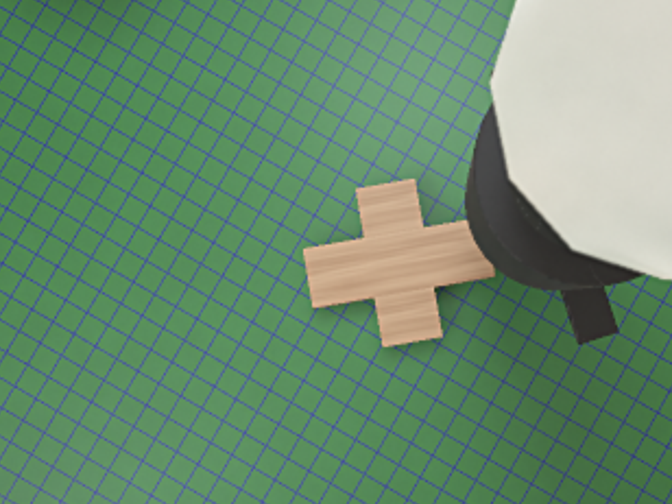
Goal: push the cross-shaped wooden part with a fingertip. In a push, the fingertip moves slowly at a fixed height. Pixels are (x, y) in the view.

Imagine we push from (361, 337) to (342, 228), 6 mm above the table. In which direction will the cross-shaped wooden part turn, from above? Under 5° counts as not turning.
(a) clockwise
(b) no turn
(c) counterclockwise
a
